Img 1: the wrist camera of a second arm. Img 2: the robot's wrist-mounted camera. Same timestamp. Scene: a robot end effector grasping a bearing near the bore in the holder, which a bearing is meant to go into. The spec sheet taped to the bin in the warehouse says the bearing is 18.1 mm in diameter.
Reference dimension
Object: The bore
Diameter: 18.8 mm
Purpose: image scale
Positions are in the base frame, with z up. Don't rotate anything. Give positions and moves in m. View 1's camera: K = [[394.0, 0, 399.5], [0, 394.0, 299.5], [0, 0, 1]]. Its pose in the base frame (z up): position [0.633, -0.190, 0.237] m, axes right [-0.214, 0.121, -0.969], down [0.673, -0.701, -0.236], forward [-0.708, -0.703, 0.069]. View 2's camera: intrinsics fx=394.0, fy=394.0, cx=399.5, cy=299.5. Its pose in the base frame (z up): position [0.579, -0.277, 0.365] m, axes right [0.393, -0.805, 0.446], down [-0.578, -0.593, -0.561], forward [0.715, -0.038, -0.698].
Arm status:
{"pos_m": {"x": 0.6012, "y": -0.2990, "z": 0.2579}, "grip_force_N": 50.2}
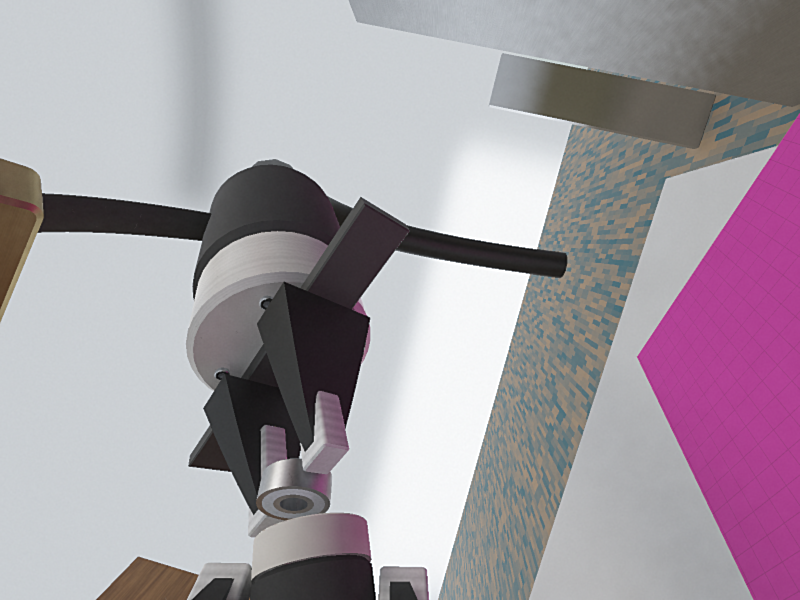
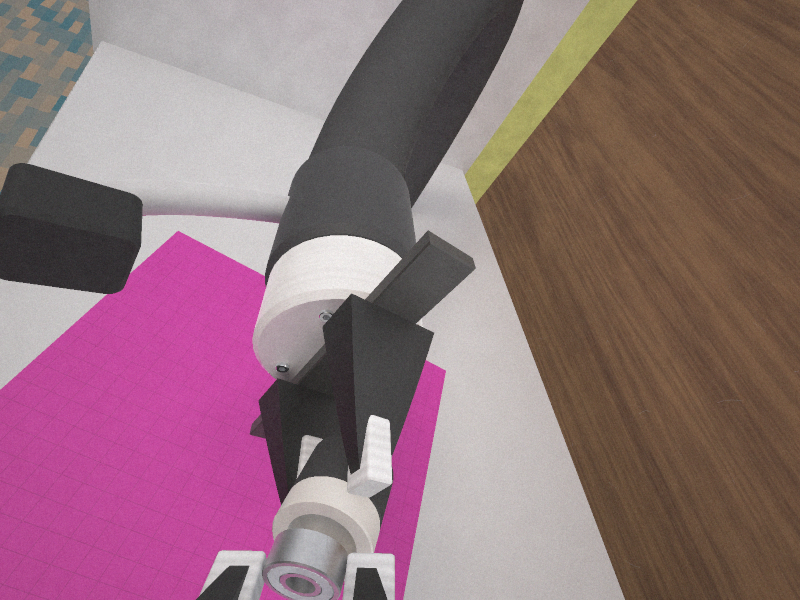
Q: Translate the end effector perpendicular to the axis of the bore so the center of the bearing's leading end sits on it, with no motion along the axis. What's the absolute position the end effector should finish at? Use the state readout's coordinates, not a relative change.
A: {"x": 0.5995, "y": -0.3014, "z": 0.2540}
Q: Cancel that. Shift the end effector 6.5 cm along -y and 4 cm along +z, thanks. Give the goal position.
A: {"x": 0.6012, "y": -0.3640, "z": 0.2979}
